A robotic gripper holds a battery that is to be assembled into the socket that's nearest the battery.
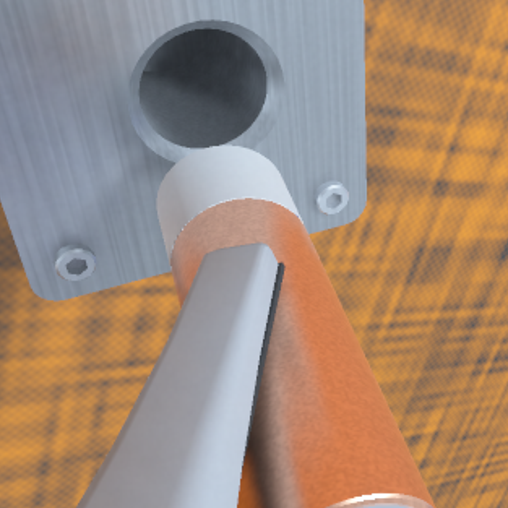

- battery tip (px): (222, 200)
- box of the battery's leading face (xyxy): [156, 143, 284, 252]
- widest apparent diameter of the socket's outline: 131 px
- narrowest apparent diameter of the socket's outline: 118 px
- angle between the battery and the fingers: 23 deg
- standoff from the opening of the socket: 10.0 mm
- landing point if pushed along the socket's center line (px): (196, 157)
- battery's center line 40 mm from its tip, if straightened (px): (373, 450)
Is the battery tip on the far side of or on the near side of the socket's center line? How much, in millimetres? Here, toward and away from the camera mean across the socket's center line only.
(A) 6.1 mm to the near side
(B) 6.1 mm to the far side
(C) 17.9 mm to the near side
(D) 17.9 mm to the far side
B
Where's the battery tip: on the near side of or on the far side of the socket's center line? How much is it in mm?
far side, 6.1 mm
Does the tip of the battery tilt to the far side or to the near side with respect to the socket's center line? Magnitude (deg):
far side, 4 deg
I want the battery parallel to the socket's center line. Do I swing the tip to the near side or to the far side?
near side
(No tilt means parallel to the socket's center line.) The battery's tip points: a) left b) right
b
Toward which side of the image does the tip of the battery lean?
Right
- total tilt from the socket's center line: 7 deg
